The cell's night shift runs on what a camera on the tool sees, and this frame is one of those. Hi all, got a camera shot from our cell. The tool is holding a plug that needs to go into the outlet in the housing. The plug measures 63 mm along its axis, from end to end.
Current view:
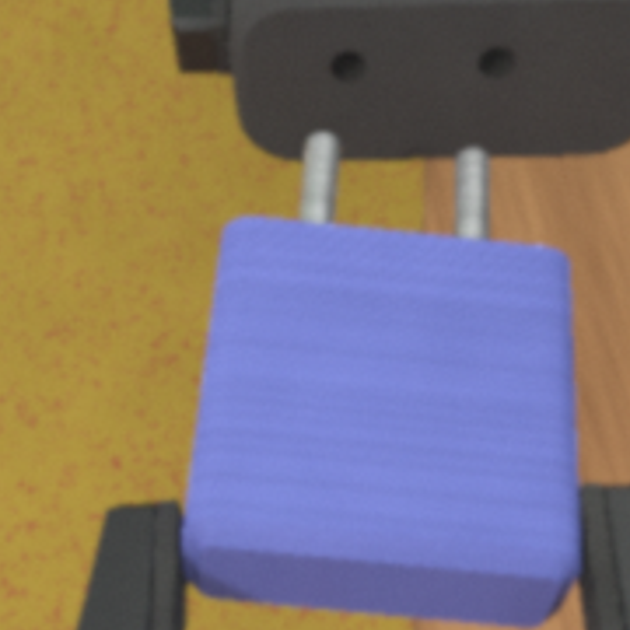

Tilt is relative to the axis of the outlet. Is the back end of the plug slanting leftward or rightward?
It slants leftward.
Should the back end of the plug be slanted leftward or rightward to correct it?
It should be slanted rightward.
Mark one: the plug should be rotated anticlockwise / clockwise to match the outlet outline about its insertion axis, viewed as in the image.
anticlockwise
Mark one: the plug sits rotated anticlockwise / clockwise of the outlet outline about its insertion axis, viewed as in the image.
clockwise
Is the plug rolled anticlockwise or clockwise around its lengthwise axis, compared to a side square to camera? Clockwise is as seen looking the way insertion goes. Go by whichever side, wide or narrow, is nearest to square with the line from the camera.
Clockwise
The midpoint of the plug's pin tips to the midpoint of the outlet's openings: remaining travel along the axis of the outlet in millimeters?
11.7 mm
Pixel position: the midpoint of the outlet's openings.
(422, 64)
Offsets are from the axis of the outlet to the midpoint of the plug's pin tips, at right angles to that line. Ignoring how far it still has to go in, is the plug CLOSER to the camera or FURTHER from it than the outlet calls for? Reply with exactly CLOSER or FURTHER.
FURTHER
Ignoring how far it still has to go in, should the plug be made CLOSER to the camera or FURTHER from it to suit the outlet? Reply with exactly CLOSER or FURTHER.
CLOSER
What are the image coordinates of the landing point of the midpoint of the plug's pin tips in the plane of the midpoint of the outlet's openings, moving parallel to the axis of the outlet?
(397, 88)
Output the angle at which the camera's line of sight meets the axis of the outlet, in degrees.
39
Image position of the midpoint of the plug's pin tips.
(398, 151)
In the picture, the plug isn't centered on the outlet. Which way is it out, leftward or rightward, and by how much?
Leftward, 3.3 mm
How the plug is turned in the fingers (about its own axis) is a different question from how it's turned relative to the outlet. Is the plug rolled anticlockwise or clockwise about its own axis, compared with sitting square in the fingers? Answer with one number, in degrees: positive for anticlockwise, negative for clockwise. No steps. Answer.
-7
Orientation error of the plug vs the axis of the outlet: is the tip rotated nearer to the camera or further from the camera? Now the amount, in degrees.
0 degrees
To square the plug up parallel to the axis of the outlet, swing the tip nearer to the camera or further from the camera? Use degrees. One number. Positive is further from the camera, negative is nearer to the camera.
0
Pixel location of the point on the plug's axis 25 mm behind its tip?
(390, 304)
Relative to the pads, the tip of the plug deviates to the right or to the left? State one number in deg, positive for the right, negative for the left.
5
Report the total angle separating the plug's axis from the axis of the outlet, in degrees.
2
